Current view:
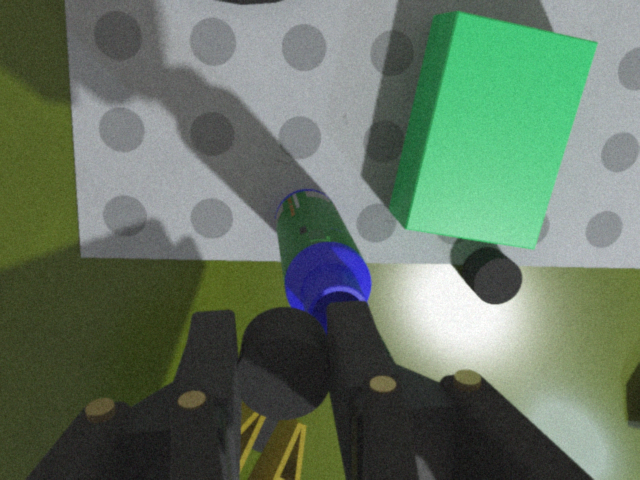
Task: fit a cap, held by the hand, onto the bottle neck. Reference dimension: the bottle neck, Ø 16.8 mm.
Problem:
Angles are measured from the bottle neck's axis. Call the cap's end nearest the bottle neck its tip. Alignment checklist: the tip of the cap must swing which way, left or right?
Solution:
left
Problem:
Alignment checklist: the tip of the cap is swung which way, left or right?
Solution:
right
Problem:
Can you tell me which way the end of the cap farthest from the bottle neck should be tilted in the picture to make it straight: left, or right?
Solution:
Right
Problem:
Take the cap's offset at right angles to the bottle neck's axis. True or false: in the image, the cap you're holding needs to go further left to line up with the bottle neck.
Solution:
False
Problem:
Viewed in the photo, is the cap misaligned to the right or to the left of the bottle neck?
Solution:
Left
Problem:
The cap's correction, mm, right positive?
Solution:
15 mm
